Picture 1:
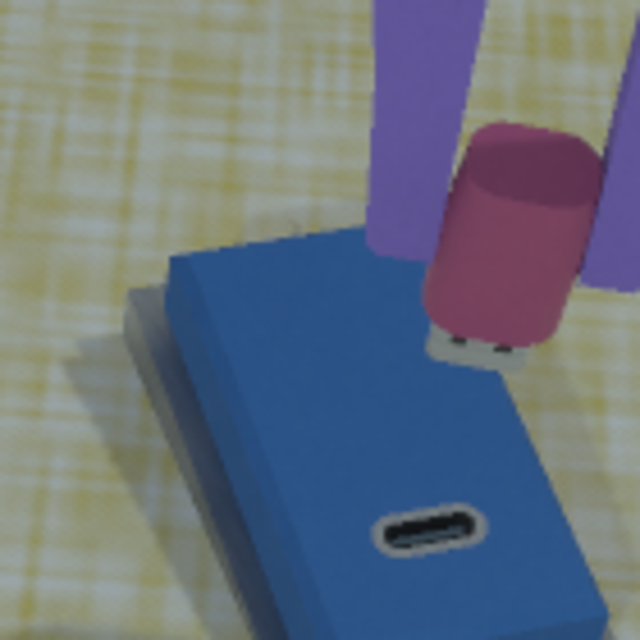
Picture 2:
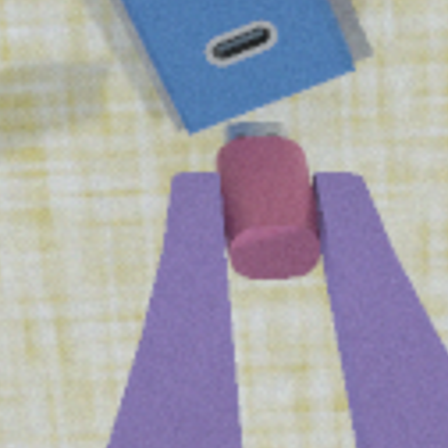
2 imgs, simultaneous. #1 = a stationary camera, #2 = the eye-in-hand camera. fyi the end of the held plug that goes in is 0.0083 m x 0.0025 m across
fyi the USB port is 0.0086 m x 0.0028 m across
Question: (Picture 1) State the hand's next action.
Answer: Swing the held plug's back end 4 deg away from the camera, pivoting on its leading end. Roll it 24 deg counterclockwise, as seen from its back end. Then push it straight in.
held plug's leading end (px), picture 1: (474,356)
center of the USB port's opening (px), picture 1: (429,530)
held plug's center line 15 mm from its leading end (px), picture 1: (510,241)
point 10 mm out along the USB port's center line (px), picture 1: (447,459)
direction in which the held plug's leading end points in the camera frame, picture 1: [-0.12, 0.53, 0.84]
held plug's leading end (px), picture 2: (254,129)
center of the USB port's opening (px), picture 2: (241,43)
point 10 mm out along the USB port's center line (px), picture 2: (246,78)
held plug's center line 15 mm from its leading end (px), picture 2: (266,202)
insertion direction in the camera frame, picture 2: [-0.01, -0.45, 0.89]
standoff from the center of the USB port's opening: 23.4 mm
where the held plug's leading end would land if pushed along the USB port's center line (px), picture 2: (241,43)
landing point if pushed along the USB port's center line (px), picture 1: (430,530)
